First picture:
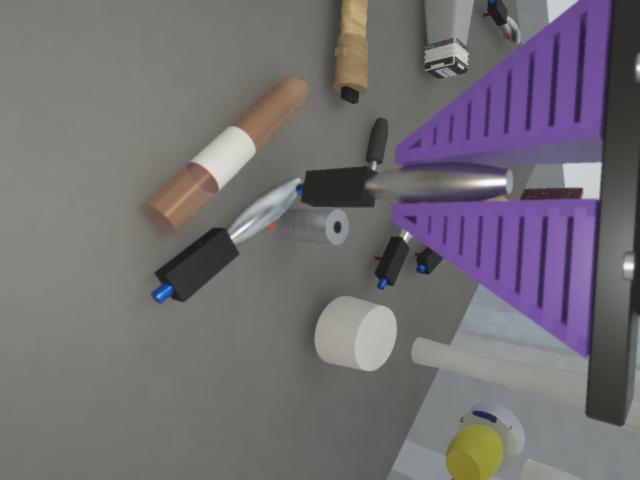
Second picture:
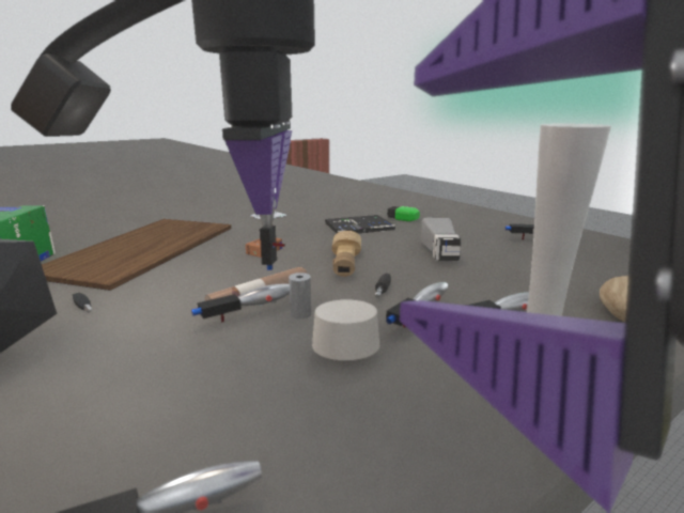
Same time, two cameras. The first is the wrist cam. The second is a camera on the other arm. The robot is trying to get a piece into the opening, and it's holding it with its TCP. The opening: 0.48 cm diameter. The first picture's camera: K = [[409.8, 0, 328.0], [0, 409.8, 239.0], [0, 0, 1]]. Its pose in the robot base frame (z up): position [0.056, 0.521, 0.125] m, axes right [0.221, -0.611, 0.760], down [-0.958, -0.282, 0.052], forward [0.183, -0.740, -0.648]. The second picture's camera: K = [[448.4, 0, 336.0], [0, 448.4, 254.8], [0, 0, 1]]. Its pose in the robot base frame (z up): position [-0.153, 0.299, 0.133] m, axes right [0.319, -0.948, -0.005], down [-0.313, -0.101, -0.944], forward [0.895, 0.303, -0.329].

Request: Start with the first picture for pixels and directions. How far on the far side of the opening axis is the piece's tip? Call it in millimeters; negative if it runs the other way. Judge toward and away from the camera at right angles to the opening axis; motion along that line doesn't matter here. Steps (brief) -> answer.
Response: The first picture: tip at (299, 189), opening at (337, 227)
The second picture: tip at (269, 269), opening at (299, 276)
Let g be the gap along the axis, d the offset away from the first picture's camera, and s the offset downward in the first picture
s ≈ -13.3 mm
In the first picture it looks -13.3 mm out along the axis: 0.77 g + 0.63 d + 0.03 s = -13.3
In the second picture it looks -19.5 mm across the axis (right is positive): 1.0 d - 0.08 s = -19.5
Solving: g = 0.1 mm, d = -20.6 mm
Final answer: -20.6
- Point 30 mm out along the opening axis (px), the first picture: (407, 230)
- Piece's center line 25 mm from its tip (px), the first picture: (359, 187)
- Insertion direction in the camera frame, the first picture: [-0.76, -0.05, 0.65]
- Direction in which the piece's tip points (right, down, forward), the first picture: [-0.76, -0.05, 0.65]
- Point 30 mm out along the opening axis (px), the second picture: (298, 231)
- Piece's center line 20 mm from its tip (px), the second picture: (268, 240)
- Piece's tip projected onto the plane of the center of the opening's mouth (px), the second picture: (269, 269)
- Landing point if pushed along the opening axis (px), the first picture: (299, 189)
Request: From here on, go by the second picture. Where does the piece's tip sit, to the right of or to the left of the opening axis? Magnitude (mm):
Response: 18.9 mm left
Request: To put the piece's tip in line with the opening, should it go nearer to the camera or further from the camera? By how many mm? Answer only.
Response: 15.5 mm nearer
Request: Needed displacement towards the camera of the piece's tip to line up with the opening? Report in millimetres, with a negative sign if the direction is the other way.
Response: 15.5
